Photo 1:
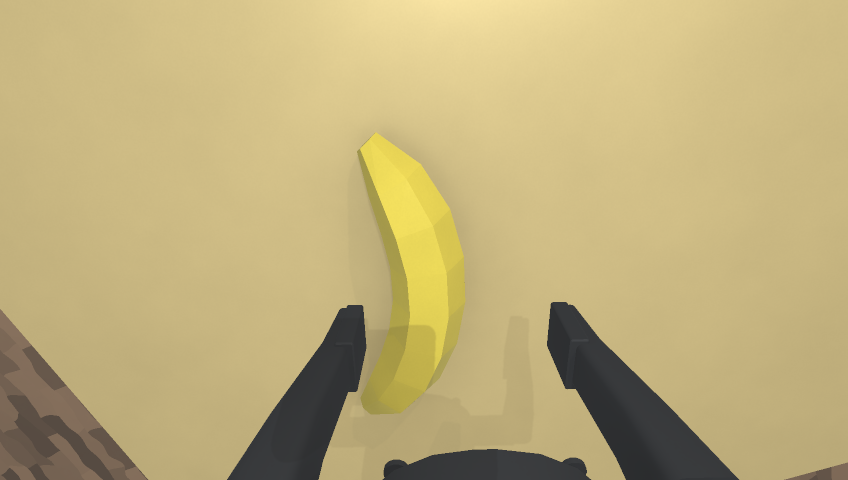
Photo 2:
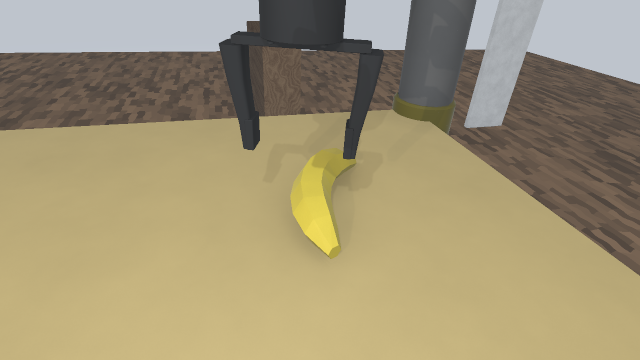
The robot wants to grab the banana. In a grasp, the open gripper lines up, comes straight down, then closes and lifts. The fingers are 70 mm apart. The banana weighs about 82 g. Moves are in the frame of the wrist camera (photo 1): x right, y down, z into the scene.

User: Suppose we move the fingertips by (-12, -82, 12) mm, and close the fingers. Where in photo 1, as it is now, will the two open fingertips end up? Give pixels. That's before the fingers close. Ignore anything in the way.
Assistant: (340, 122) and (511, 118)

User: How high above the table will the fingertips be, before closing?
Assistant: 12 mm

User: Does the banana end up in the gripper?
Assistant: No

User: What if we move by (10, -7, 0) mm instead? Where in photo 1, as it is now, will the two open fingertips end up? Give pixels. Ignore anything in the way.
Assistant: (391, 309) and (574, 306)

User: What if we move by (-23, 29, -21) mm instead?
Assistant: (287, 426) and (496, 423)
